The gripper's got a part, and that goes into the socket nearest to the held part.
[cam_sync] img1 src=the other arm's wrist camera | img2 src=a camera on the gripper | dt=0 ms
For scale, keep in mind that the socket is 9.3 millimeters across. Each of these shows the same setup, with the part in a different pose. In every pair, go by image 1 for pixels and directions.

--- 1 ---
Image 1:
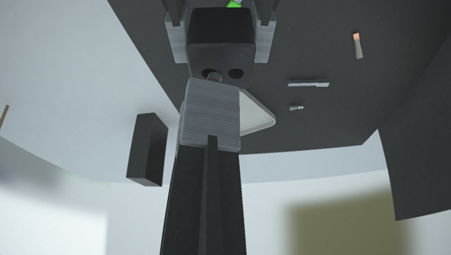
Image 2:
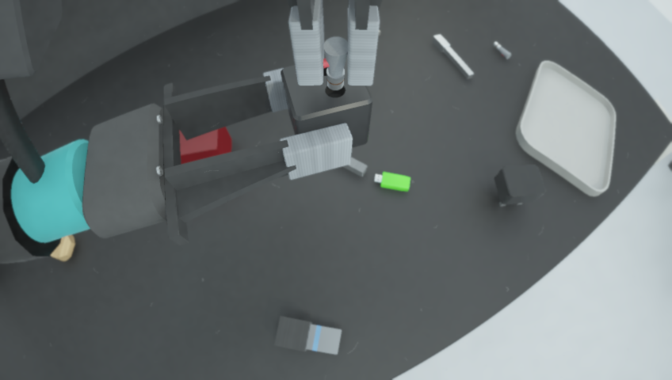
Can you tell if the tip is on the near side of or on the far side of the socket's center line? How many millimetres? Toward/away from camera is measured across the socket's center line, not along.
far side, 0.8 mm

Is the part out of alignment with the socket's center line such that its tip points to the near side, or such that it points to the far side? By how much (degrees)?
far side, 0.8 degrees

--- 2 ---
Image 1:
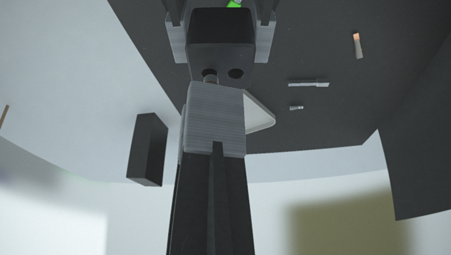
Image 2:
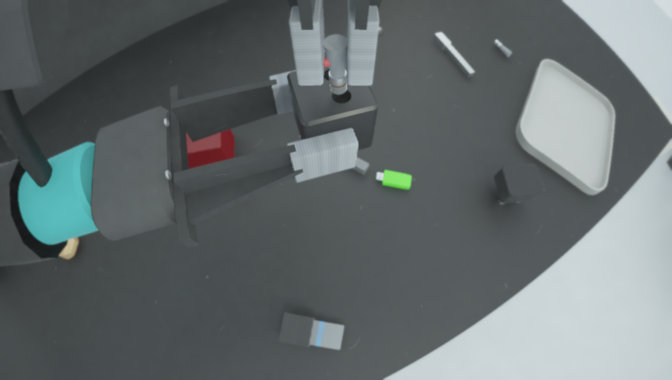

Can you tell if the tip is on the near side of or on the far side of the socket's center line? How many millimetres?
near side, 1.2 mm

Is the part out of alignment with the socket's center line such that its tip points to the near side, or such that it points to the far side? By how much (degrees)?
far side, 2.1 degrees
